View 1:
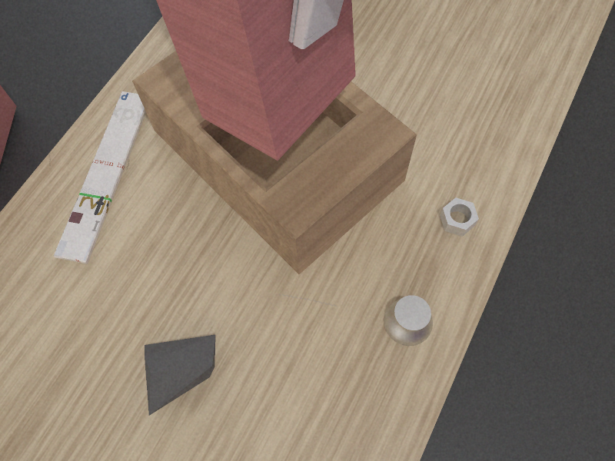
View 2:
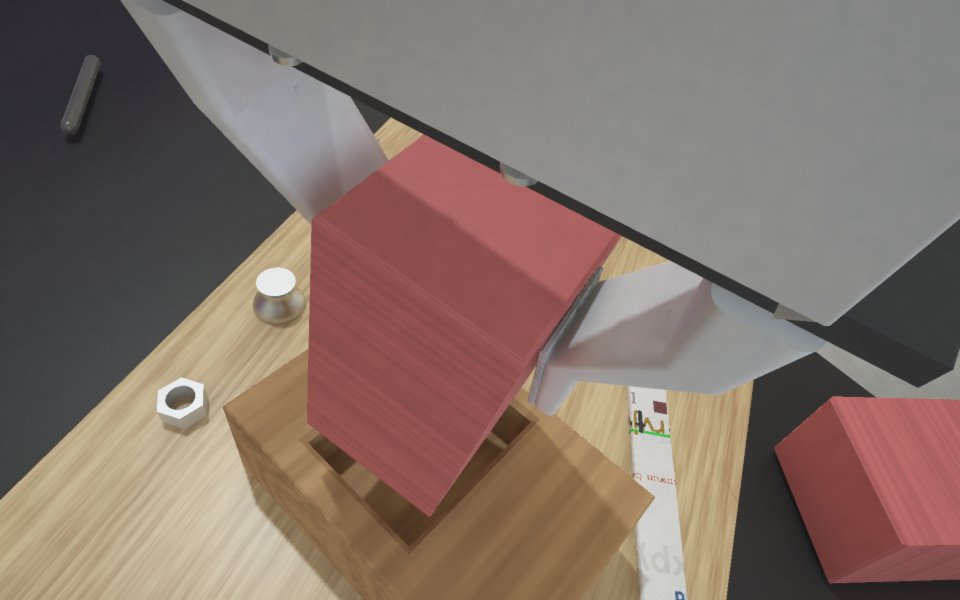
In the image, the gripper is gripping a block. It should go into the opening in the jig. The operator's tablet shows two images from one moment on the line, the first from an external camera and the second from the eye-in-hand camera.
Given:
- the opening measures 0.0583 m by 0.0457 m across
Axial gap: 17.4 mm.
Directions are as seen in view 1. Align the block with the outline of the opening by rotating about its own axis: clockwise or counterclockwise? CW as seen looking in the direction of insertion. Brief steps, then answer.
Across its tip, its midline runs from (240, 138) to (316, 60)
Matched to the opening, that would run from (233, 133) to (323, 64)
So it's rolled about 9° counterclockwise
=> Clockwise

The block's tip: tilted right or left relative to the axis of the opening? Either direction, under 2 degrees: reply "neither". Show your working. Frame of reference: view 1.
Tip at (279, 98)
50 mm back along its center line: (260, 6)
If it were straight, that would be at (271, 14)
The difference has a component of 10.2 px left
At about 2.68 px/mm, that's 10.2 / 2.68 = 3.8 mm
Its rear end leans asin(3.8 / 50) = 4° that way, so its tip points right
=> Right

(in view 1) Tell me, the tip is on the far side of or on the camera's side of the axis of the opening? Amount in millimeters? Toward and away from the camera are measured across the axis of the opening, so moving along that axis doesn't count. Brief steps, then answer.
View 1: tip at (279, 98), opening at (279, 119)
View 2: tip at (425, 399), opening at (424, 429)
Let g be the gap along the axis, d the offset away from view 1's camera, and s the offset to the right in view 1
s ≈ 0.9 mm
In view 1 it looks 9.2 mm out along the axis: 0.58 g + 0.81 d = 9.2
In view 2 it looks 8.9 mm out along the axis: 0.47 g - 0.85 d - 0.24 s = 8.9
Solving: g = 17.4 mm, d = -1.1 mm
=> 1.1 mm to the camera's side

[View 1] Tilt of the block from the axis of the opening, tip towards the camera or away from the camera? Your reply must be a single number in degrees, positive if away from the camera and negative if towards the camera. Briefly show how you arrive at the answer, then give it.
If it were straight, the block would be seen about 38° from end-on
It's seen about 44° from end-on
Its rear end leans 44 - 38 = 6° away from the camera, so its tip points towards the camera
=> -6

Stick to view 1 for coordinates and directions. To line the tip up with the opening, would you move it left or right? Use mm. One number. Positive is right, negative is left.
-0.9

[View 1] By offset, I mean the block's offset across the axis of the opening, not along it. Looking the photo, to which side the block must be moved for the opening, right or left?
Left

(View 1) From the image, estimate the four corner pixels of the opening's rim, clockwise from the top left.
(202, 126), (292, 58), (357, 112), (266, 186)

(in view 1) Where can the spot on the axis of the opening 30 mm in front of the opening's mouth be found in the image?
(275, 78)

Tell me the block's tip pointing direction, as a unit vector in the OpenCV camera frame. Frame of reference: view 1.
[0.11, 0.50, 0.86]

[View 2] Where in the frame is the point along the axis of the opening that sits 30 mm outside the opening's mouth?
(432, 380)

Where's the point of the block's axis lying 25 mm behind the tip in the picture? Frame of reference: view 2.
(440, 360)

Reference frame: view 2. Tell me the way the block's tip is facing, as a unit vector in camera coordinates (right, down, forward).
[-0.24, 0.56, 0.79]

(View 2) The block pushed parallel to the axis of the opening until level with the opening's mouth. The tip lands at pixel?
(421, 426)

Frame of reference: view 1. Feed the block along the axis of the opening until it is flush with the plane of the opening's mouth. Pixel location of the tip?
(282, 121)

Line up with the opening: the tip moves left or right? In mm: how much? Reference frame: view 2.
1.2 mm right

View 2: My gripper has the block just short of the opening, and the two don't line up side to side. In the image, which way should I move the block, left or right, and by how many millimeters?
Right, 1.2 mm
